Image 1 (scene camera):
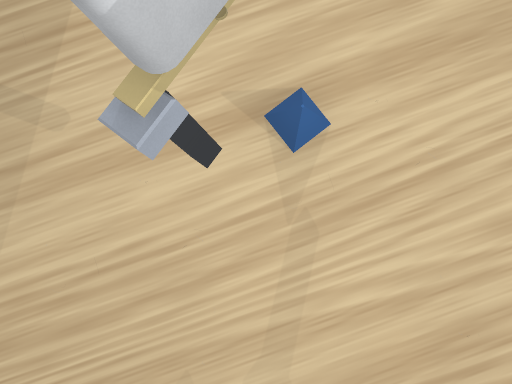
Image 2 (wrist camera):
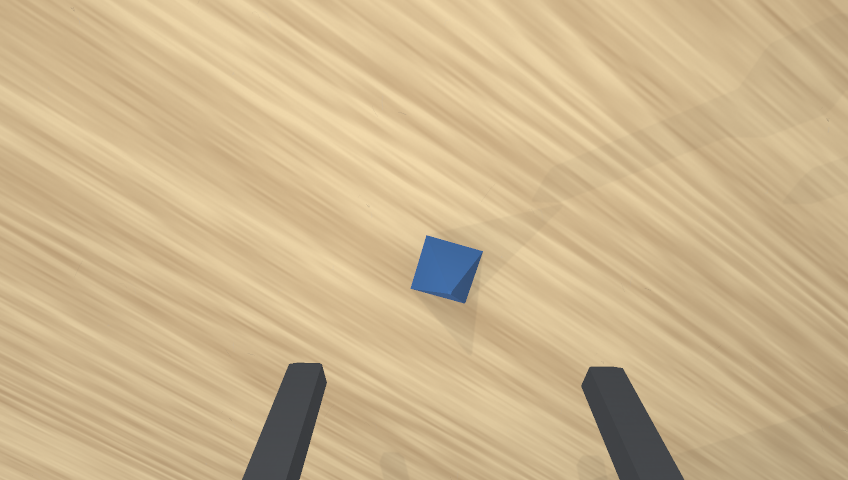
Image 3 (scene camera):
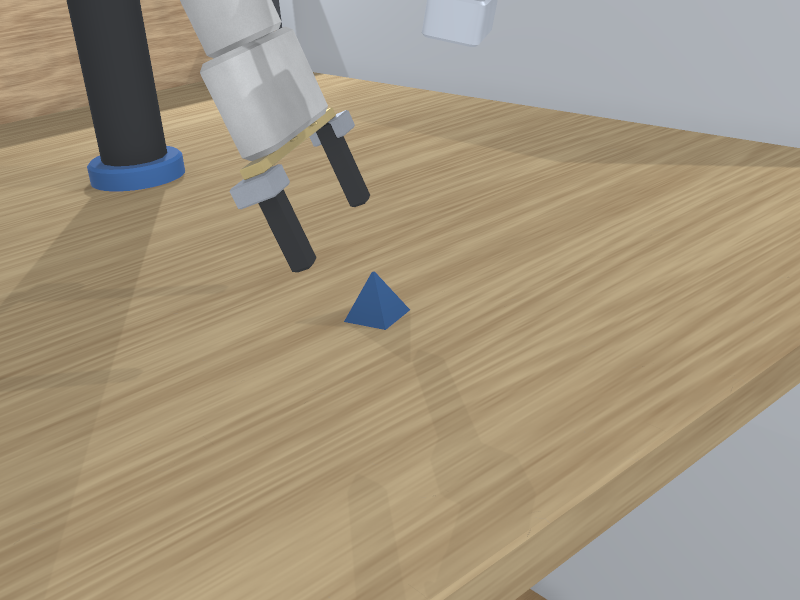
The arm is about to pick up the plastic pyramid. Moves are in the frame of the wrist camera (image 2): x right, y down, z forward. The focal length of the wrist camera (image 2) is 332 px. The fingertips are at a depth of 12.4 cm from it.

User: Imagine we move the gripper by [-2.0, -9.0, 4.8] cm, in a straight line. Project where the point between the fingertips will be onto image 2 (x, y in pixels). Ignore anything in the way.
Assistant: [406, 161]

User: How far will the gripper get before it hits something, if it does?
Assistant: About 8.2 cm

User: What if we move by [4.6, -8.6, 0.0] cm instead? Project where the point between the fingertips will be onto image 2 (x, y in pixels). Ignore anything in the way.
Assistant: [575, 140]

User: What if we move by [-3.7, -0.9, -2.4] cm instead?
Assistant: [336, 372]

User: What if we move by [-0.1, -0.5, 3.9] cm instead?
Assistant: [443, 329]

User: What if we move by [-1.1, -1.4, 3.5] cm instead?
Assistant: [424, 312]

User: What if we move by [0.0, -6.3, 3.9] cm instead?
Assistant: [446, 210]

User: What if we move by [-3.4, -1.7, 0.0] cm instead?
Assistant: [363, 325]
